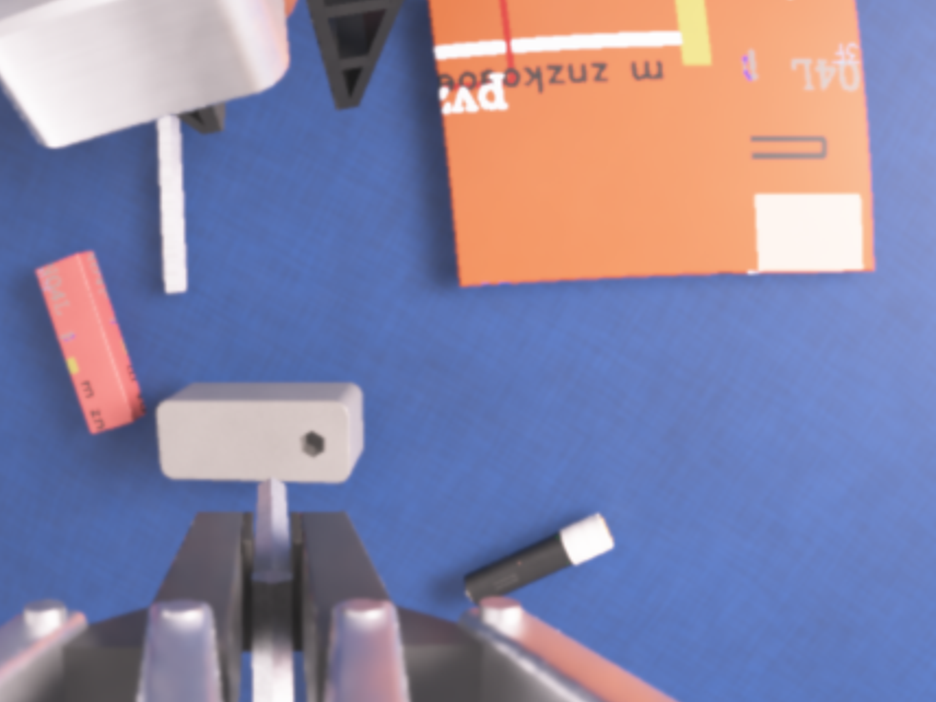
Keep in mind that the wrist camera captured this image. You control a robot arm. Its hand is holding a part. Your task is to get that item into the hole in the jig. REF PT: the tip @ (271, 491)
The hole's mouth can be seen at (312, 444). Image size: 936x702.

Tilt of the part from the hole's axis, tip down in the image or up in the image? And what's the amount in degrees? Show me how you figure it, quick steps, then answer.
Tip at (271, 491)
50 mm back along its center line: (271, 549)
If it were straight, that would be at (207, 577)
The difference has a component of 30.0 px up in the image
At about 5.16 px/mm, that's 30.0 / 5.16 = 5.8 mm
Its rear end leans asin(5.8 / 50) = 7° that way, so its tip points down in the image
Answer: 7 degrees down

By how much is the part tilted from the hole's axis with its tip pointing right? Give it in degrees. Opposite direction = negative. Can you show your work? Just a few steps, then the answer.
Tip at (271, 491)
50 mm back along its center line: (271, 549)
If it were straight, that would be at (207, 577)
The difference has a component of 62.9 px right
At about 5.43 px/mm, that's 62.9 / 5.43 = 11.6 mm
Its rear end leans asin(11.6 / 50) = 13° that way, so its tip points left
Answer: -13
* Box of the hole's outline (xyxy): [300, 431, 324, 457]
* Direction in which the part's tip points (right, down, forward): [-0.03, -0.23, 0.97]
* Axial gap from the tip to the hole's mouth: 39.7 mm
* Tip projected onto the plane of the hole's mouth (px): (306, 444)
